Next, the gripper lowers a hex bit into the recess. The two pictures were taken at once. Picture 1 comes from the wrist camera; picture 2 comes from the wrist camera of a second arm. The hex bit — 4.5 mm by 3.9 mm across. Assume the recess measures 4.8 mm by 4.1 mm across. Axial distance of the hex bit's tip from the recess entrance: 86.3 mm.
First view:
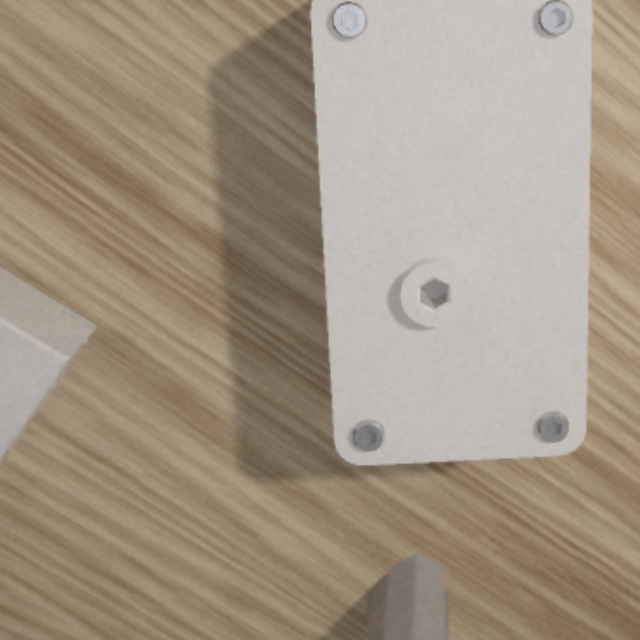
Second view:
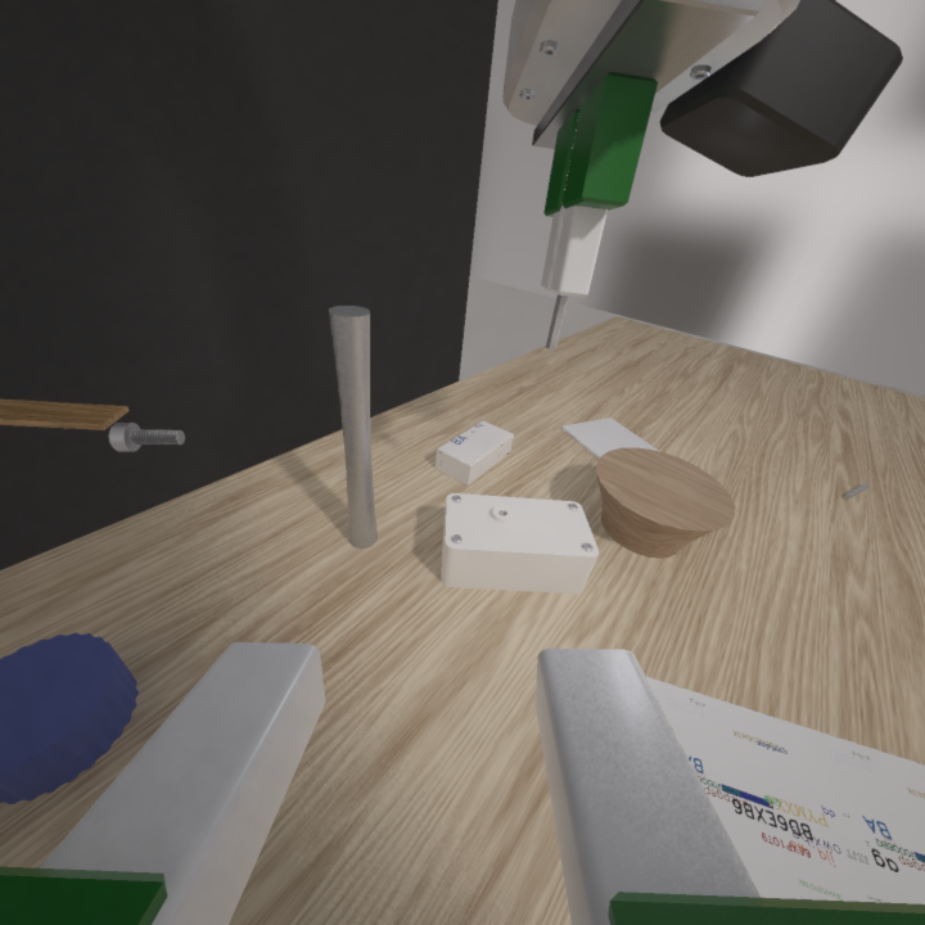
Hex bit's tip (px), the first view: (417, 579)
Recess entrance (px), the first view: (433, 295)
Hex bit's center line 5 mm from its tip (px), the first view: (416, 620)
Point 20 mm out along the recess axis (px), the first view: (438, 340)
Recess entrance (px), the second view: (502, 512)
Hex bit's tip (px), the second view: (550, 348)
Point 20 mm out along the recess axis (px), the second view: (509, 482)
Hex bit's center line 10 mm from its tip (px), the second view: (556, 323)
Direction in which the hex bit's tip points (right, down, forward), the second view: [-0.11, 0.83, 0.55]
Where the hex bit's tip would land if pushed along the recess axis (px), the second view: (513, 508)
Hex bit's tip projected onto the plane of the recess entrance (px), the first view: (408, 257)
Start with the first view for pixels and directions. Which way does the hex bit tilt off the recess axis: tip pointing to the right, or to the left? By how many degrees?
2 degrees right
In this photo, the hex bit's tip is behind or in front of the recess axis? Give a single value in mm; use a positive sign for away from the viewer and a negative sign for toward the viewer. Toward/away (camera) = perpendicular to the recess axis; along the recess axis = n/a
-6.2
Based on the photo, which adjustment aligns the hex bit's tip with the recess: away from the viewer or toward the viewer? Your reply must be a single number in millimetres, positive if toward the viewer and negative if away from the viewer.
-6.2
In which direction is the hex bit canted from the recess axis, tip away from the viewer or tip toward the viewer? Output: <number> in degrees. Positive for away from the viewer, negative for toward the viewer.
1
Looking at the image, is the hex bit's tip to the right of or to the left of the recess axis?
Left
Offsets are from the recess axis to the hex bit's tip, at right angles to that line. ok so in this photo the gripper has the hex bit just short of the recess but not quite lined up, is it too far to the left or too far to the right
too far to the left
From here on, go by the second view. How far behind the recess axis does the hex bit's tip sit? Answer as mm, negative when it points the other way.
5.0
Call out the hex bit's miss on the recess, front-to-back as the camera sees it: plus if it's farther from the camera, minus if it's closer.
+5.0 mm
